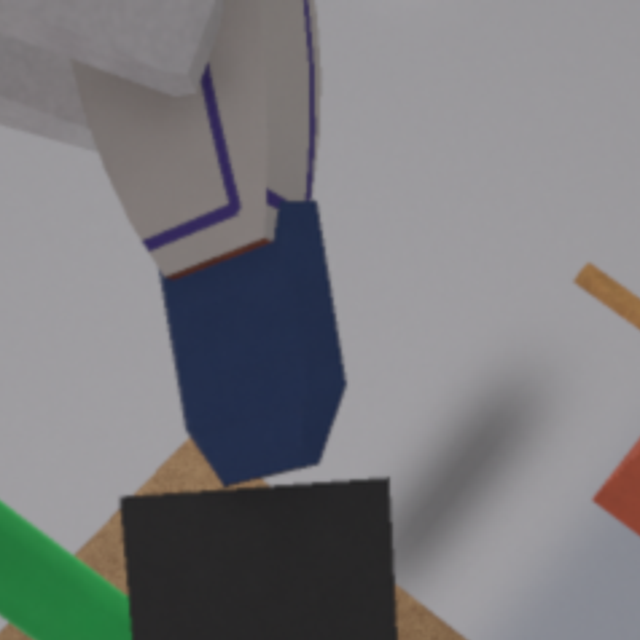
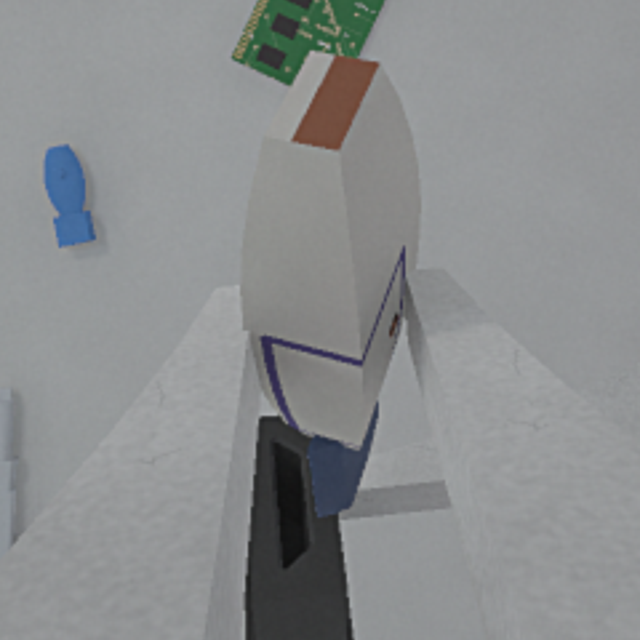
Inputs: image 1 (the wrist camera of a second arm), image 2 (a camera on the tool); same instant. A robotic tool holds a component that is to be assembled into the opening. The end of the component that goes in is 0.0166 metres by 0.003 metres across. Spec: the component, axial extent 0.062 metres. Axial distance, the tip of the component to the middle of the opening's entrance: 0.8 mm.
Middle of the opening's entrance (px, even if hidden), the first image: (257, 488)
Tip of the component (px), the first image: (266, 476)
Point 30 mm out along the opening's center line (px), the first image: (234, 157)
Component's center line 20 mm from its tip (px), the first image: (227, 245)
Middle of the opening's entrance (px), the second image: (291, 498)
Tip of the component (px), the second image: (353, 478)
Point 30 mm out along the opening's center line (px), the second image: (285, 335)
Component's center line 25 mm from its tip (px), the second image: (345, 367)
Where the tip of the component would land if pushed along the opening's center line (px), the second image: (353, 482)
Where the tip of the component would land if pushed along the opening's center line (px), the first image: (266, 484)
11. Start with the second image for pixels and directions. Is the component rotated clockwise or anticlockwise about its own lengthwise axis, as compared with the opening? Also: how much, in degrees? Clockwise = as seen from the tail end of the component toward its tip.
25.4° clockwise
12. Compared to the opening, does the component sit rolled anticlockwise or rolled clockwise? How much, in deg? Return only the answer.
25.4° clockwise
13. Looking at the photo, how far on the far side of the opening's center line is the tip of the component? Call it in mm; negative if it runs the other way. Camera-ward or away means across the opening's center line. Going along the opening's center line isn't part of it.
2.3
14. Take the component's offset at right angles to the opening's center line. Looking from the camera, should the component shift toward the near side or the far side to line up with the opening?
Near side
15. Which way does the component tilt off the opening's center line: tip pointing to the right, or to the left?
Right
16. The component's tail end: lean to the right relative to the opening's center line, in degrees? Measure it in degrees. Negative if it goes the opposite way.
-3.5
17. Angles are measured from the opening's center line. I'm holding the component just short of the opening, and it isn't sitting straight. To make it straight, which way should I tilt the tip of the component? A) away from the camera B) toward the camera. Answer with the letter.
B
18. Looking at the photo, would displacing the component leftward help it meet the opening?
Yes
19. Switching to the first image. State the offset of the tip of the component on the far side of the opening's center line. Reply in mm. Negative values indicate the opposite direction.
-7.9
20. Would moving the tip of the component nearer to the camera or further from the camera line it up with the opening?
Further
